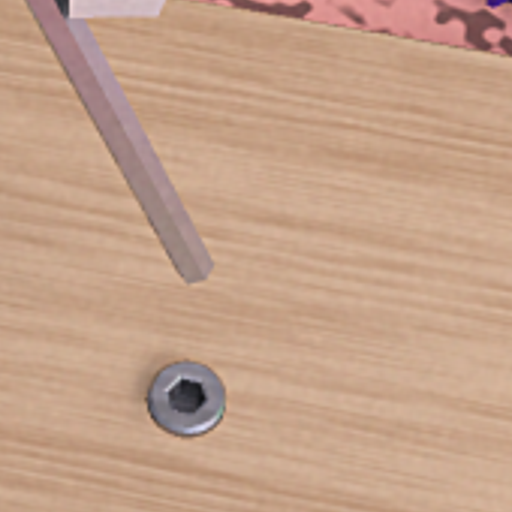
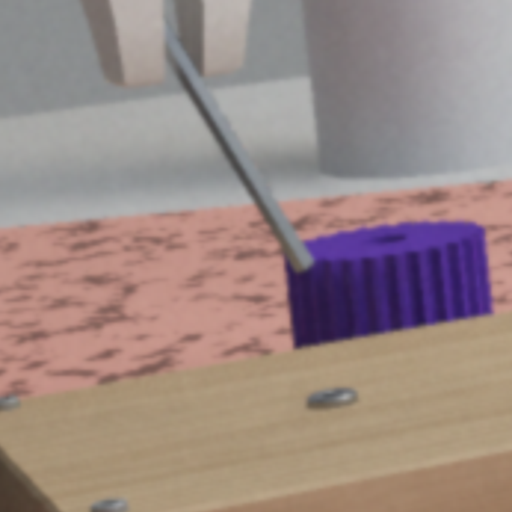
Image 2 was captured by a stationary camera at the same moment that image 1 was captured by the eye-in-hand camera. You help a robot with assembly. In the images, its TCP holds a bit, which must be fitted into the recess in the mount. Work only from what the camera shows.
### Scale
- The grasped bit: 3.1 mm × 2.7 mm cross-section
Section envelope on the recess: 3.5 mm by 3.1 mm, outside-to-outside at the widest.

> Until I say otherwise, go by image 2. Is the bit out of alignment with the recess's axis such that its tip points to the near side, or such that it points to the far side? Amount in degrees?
0°
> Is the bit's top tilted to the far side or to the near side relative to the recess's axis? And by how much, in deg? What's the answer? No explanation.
0°
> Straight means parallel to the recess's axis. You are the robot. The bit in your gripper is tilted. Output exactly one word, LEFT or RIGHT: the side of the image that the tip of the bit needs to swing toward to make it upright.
LEFT
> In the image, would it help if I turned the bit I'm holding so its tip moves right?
No
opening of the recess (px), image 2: (331, 393)
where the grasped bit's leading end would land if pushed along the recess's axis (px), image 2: (318, 390)
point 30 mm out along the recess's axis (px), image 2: (308, 179)
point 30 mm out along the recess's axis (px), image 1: (213, 232)
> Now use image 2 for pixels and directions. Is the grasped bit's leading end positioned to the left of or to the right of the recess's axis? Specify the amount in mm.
left, 2 mm
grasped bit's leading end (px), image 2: (305, 267)
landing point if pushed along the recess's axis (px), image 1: (183, 360)
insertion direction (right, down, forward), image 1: [0.03, 0.36, 0.93]
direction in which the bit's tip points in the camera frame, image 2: [0.48, 0.86, 0.16]
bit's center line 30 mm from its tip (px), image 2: (192, 82)
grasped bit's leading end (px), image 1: (196, 270)
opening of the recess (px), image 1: (187, 394)
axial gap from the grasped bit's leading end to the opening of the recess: 17 mm
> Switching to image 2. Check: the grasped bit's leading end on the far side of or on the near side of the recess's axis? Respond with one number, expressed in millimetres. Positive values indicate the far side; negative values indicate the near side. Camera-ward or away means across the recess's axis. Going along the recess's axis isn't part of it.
+3
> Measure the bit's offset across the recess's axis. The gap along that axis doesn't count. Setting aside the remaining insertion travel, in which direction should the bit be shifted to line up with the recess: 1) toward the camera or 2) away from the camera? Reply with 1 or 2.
1
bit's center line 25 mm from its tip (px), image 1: (81, 58)
